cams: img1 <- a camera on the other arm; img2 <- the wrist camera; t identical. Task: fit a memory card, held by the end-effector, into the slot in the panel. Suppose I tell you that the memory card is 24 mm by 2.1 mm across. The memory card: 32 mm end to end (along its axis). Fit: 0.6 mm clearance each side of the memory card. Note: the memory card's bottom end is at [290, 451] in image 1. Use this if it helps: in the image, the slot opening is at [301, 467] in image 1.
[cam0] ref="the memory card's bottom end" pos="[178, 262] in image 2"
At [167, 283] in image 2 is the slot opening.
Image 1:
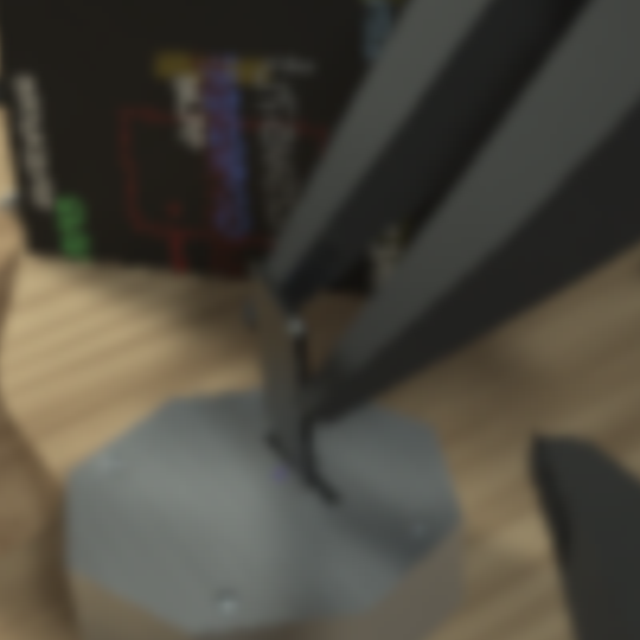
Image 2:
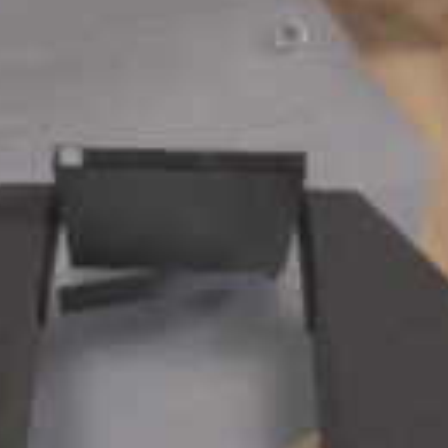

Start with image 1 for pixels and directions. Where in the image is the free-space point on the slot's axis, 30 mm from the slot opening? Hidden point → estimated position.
[290, 323]
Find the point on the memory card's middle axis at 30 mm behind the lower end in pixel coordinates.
[278, 306]
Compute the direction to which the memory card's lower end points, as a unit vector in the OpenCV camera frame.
[0.05, 0.81, 0.59]
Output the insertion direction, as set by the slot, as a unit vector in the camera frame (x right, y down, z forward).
[0.05, 0.81, 0.59]
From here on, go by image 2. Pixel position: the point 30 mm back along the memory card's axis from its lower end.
[180, 166]
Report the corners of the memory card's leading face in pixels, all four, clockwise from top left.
[71, 251], [284, 255], [284, 273], [70, 269]
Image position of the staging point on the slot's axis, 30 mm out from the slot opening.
[168, 192]
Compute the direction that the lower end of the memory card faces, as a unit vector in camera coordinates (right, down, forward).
[-0.06, 0.34, 0.94]
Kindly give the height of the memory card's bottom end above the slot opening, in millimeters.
3.1 mm
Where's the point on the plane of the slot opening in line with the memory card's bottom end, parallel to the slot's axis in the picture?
[178, 271]
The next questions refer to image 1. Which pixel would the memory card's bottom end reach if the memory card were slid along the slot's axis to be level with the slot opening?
[291, 465]
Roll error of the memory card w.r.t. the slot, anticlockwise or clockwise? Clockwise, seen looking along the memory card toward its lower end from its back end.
Clockwise
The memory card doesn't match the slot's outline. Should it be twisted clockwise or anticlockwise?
anticlockwise
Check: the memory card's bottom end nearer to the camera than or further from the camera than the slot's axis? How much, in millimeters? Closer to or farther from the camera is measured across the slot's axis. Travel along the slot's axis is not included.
Further, 0.7 mm
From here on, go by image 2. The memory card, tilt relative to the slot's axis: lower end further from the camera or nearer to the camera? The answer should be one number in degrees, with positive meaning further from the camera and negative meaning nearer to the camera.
0.0
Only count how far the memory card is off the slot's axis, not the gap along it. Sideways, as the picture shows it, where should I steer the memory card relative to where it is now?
Further left
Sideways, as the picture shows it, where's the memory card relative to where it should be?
Too far right
